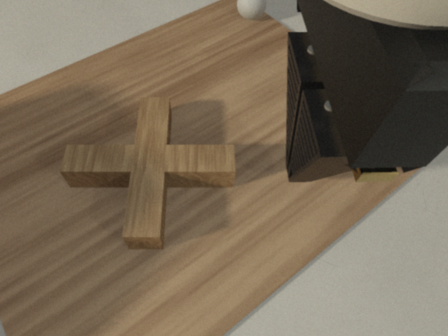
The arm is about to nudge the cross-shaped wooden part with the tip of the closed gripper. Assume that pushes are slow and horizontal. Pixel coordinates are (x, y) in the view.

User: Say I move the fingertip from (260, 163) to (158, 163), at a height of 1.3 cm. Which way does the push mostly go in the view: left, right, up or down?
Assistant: left

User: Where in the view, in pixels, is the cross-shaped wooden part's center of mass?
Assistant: (151, 166)

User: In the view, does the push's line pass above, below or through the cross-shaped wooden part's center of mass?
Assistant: Through it

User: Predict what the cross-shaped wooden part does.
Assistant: It slides along with almost no turn.
